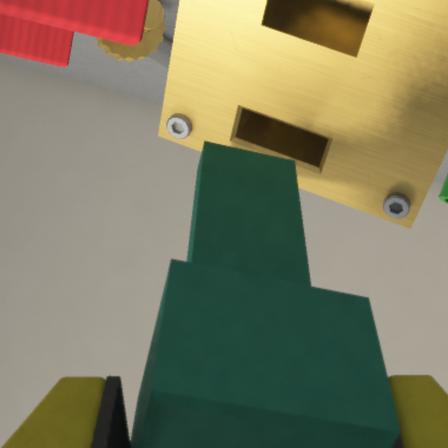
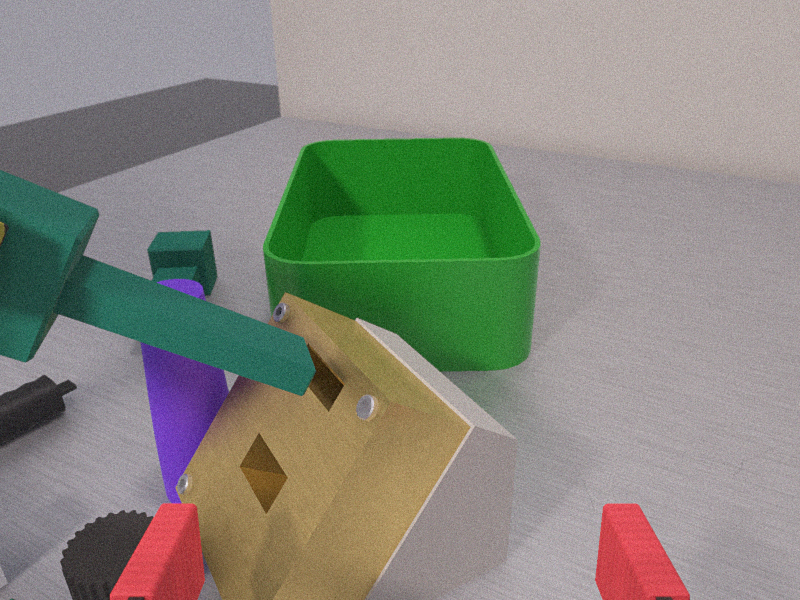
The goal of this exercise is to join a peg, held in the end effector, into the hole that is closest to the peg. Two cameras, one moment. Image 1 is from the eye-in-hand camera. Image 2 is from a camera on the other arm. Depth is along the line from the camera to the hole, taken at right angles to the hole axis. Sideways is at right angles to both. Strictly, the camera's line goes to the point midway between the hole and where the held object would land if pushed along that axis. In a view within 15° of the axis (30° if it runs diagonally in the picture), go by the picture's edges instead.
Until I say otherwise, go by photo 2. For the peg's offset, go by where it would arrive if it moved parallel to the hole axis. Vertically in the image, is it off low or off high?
High

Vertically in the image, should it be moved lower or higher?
Lower

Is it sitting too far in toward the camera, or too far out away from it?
Too far in toward the camera

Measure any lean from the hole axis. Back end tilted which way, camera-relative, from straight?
Away from the camera.

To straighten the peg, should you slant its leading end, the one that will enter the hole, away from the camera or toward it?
away
